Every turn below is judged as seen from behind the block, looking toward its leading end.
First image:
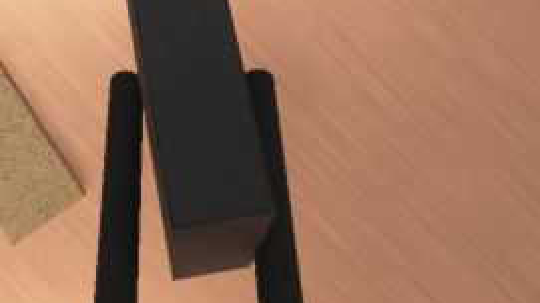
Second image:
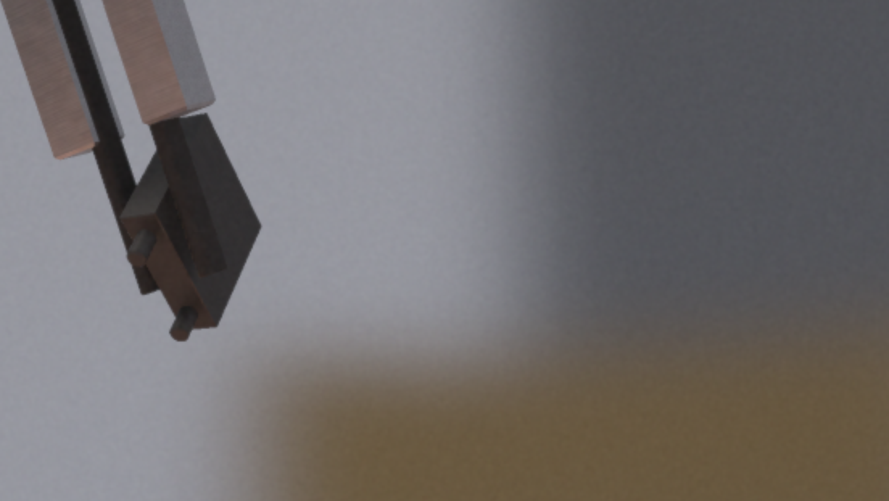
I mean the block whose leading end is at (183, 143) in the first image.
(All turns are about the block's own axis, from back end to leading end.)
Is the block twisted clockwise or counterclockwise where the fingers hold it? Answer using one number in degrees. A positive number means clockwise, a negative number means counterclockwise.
-9
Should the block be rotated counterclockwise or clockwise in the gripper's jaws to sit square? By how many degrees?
Clockwise, 9°
